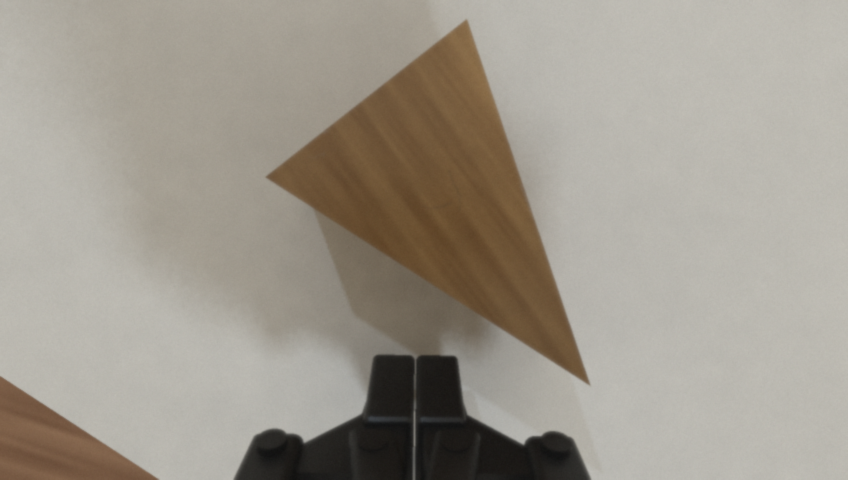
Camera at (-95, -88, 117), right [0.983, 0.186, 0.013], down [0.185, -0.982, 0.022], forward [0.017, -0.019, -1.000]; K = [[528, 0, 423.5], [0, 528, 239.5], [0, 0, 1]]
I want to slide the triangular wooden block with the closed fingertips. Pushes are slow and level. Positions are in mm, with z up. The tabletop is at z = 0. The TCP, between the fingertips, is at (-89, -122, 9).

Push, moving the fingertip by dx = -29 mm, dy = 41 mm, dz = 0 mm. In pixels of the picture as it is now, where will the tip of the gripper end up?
(310, 174)

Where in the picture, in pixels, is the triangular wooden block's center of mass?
(437, 200)

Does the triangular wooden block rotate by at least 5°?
Yes
